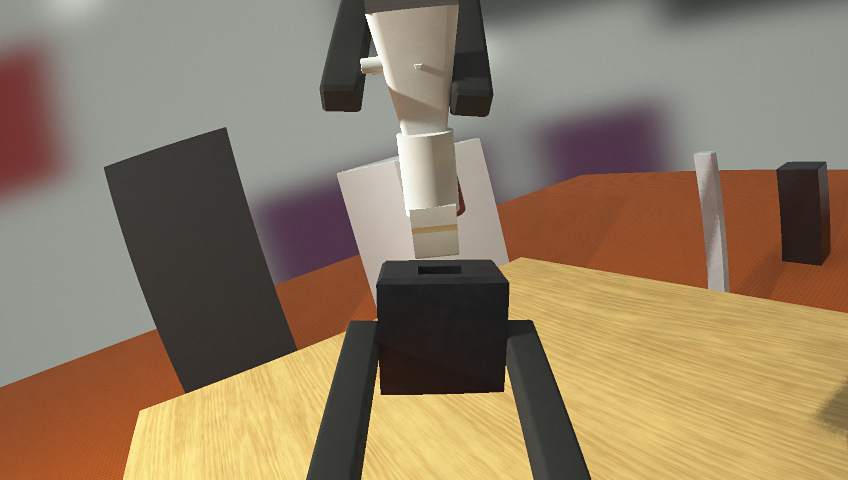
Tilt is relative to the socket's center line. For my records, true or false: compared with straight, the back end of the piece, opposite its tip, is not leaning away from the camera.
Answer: True
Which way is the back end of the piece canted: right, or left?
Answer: It's canted left.
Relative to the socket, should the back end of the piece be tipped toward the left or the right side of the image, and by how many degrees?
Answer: Toward the right side, 4.8 degrees
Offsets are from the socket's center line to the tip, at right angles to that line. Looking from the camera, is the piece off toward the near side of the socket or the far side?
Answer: Near side
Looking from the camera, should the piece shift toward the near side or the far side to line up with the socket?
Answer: Far side
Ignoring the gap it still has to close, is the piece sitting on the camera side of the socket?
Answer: Yes
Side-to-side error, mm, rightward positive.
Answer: -1.1 mm
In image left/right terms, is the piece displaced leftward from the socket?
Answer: Yes
